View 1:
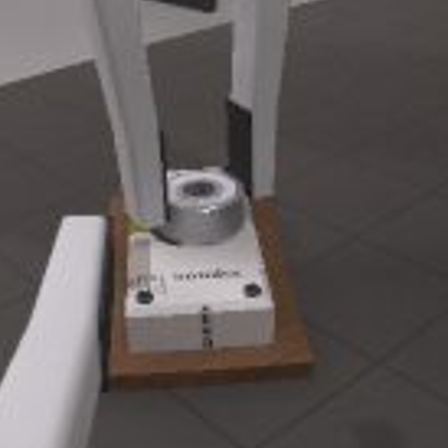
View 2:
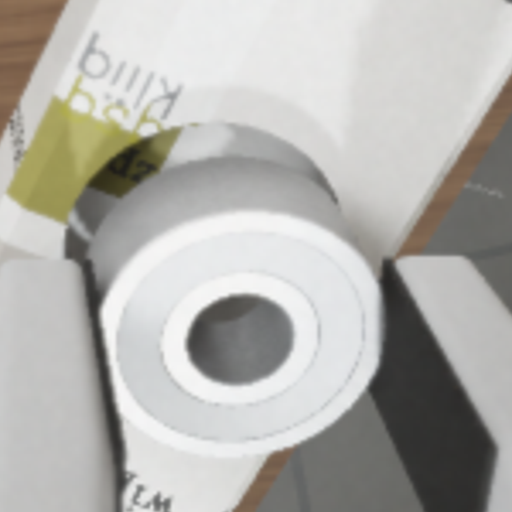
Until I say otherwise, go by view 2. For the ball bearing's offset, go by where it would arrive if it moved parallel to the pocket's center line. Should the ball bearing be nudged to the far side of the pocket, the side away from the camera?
No
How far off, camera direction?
3 mm too far from the camera.
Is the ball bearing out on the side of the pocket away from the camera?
Yes
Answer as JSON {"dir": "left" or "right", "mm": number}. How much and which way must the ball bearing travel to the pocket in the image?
{"dir": "left", "mm": 1}
